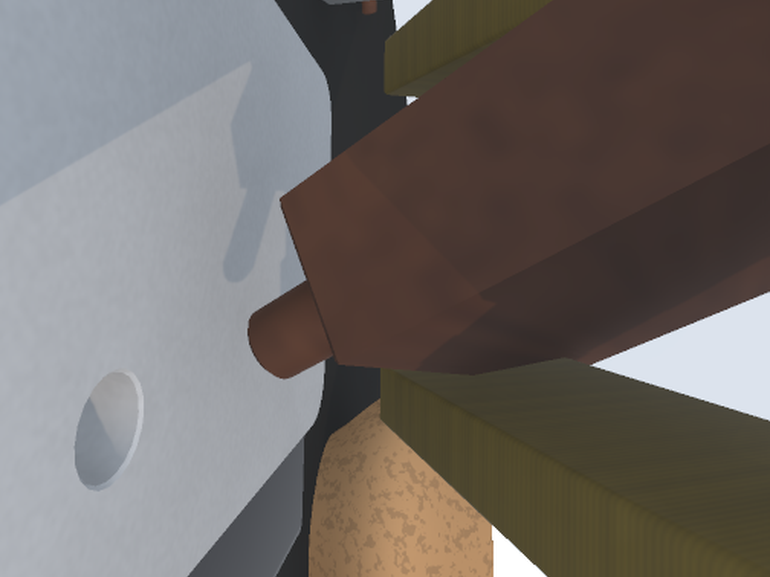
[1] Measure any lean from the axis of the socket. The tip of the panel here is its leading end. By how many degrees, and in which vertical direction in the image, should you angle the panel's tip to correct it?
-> 27° up
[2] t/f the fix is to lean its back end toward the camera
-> false
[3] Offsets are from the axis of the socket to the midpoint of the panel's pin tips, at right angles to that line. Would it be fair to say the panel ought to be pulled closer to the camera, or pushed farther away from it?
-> pulled
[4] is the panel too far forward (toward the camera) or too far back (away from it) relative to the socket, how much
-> too far back, 10.2 mm
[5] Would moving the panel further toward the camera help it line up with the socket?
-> Yes
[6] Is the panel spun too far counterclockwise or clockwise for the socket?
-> Clockwise
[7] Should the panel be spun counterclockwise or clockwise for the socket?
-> Counterclockwise
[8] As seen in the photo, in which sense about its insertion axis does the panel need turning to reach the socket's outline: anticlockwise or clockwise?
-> anticlockwise
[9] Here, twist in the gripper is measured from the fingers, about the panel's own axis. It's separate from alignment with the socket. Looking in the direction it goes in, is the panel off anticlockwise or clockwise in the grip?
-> clockwise
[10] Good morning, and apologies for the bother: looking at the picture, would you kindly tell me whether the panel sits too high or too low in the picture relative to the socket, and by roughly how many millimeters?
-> Too high, by 2.8 mm
